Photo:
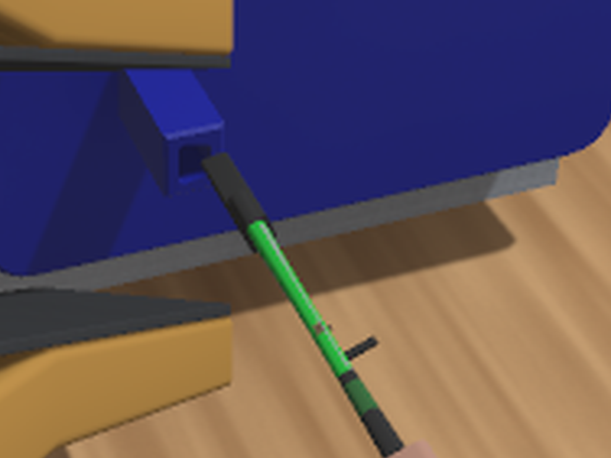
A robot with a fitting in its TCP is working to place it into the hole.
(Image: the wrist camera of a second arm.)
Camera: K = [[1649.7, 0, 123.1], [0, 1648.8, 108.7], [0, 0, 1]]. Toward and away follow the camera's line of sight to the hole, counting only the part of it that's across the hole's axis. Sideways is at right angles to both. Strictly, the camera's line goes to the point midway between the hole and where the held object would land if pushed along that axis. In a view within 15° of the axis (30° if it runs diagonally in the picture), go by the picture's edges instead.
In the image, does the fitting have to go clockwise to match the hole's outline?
Yes.
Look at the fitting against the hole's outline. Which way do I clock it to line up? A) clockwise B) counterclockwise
A
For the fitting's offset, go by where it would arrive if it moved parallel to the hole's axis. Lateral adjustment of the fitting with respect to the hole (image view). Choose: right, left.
Left
